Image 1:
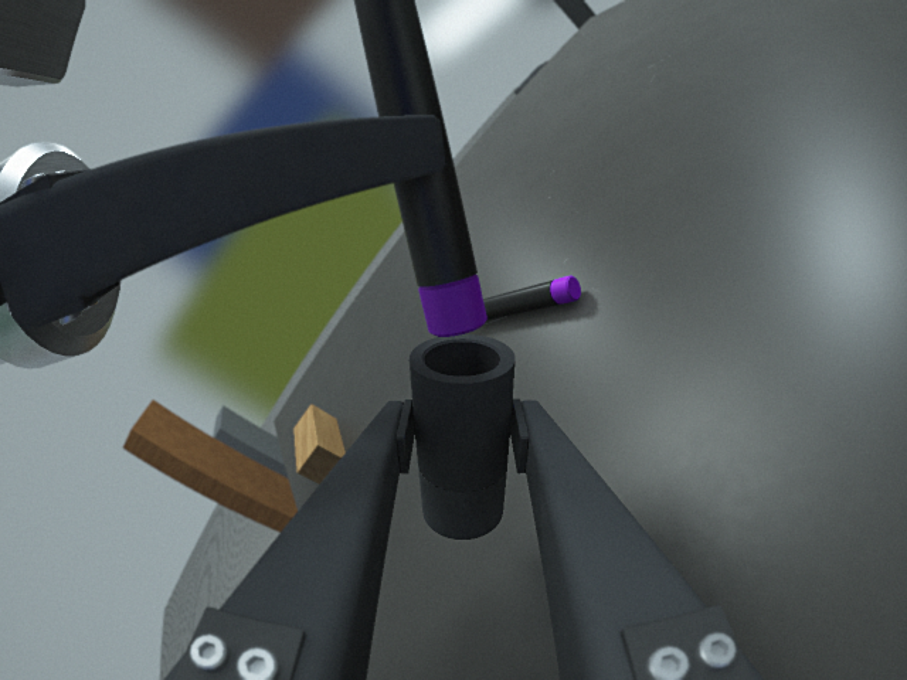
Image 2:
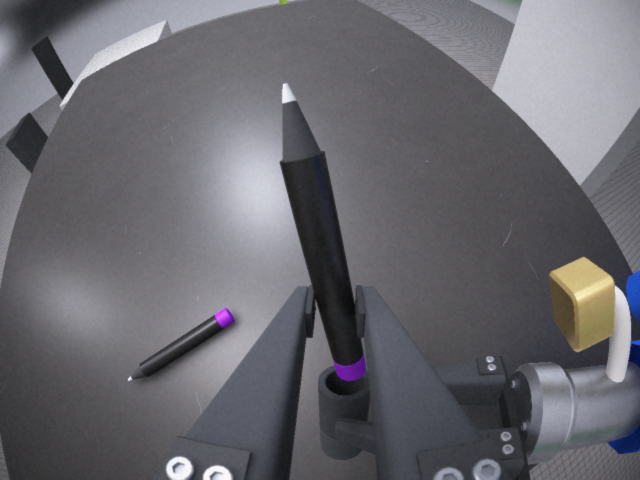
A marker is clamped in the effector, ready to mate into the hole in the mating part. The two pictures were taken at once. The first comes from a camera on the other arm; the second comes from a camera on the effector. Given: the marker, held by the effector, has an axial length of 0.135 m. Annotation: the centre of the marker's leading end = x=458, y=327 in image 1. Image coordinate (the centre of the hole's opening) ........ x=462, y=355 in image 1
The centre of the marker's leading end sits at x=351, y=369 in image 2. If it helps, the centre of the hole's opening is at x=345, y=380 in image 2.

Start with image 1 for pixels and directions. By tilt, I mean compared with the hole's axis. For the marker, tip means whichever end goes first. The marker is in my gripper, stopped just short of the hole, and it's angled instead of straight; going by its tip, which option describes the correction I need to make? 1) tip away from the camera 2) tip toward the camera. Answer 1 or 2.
1

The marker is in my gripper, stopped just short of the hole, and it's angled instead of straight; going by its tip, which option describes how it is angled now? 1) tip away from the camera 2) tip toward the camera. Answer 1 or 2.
2
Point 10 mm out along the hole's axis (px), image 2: x=345, y=367
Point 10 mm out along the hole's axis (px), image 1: x=461, y=323
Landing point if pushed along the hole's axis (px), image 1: x=458, y=361

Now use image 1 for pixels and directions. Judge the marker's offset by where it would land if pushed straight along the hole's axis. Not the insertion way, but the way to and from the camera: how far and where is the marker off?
3.5 mm too close to the camera

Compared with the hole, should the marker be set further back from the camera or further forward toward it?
Further back

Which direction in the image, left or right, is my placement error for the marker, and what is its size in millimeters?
Left, 0.9 mm

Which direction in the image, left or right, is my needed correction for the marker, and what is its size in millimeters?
Right, 0.9 mm
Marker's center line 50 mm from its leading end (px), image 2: x=334, y=297
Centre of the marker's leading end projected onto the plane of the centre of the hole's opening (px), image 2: x=350, y=383
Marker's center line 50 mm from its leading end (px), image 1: x=416, y=140

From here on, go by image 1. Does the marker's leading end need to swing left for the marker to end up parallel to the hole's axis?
Yes

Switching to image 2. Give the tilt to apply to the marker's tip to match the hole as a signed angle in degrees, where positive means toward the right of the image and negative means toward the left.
-10°

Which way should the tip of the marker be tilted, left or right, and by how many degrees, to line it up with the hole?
Left, 10 degrees
